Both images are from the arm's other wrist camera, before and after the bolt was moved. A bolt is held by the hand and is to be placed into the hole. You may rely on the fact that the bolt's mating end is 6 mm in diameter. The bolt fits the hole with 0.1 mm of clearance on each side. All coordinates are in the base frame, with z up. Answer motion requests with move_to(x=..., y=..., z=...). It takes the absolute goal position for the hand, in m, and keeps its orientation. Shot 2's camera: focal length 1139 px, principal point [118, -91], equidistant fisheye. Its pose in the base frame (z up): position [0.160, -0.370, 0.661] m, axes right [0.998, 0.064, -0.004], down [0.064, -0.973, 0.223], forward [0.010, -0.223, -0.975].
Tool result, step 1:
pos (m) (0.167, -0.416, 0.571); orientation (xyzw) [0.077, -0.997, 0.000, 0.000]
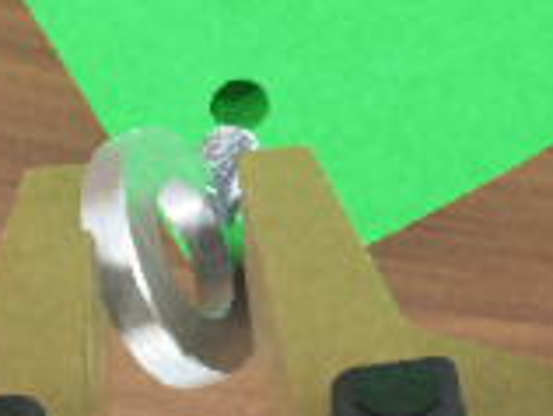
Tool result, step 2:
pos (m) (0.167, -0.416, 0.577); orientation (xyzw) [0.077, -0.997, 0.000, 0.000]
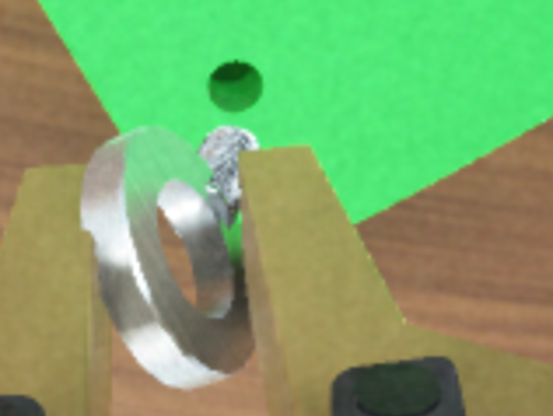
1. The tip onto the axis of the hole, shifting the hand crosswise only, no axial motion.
move_to(x=0.169, y=-0.416, z=0.577)
